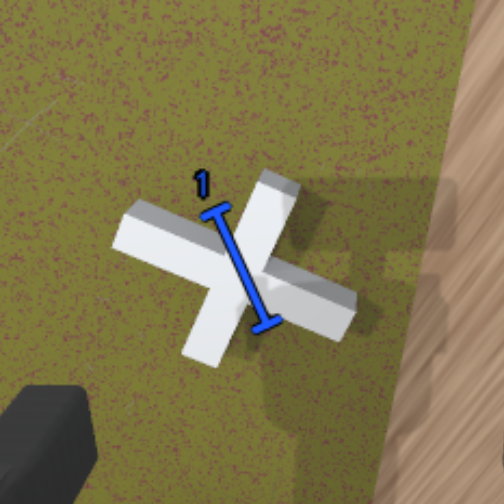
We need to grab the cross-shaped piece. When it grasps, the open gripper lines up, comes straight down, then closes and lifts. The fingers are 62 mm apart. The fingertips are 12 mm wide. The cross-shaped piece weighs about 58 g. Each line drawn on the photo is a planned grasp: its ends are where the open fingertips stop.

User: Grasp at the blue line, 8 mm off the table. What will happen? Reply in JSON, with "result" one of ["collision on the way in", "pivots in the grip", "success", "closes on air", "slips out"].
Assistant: {"result": "success"}
